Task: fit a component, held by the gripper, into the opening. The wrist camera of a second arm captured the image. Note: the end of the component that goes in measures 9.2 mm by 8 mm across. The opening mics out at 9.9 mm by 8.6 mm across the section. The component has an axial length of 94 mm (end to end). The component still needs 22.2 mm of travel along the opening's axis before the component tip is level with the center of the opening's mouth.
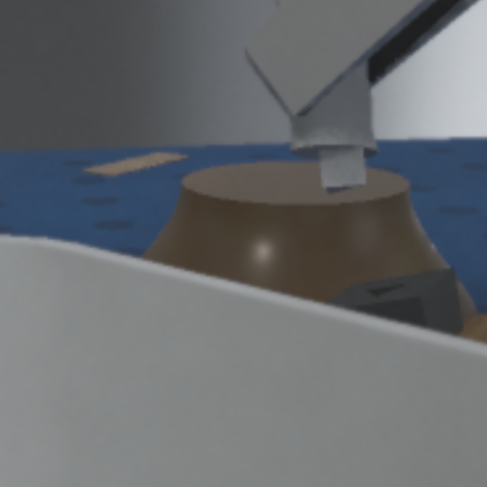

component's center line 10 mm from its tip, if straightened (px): (329, 136)
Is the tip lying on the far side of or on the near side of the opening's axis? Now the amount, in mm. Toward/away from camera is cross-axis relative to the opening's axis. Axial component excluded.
Can't tell exactly from this view: somewhere between 15.0 mm to the near side and 2.0 mm to the near side. I'd look again from closer, or from another side.
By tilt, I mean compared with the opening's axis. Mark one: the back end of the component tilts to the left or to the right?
right
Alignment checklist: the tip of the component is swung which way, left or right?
left
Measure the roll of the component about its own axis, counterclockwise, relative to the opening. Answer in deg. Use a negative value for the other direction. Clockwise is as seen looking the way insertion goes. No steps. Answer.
-15.2
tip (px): (339, 188)
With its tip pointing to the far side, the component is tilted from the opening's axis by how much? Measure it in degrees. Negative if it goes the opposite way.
-14.6
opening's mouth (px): (384, 289)
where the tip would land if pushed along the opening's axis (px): (361, 300)
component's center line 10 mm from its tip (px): (333, 136)
